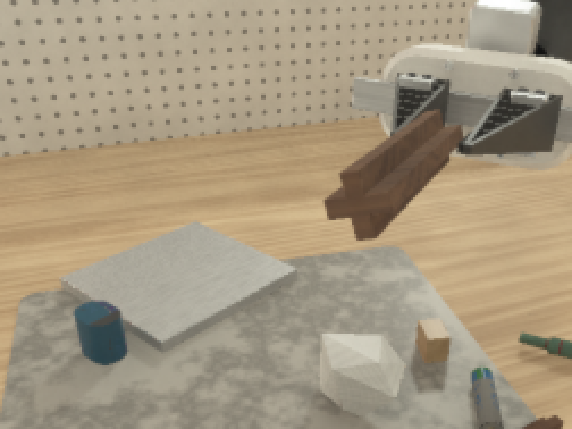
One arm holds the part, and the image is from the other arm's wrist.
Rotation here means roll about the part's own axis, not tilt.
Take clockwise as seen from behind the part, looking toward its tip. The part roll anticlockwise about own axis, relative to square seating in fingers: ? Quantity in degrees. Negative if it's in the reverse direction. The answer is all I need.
-19

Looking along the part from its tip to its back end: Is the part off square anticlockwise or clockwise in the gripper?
Anticlockwise

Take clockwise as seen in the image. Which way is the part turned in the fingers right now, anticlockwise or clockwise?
Anticlockwise

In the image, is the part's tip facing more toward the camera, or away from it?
Toward
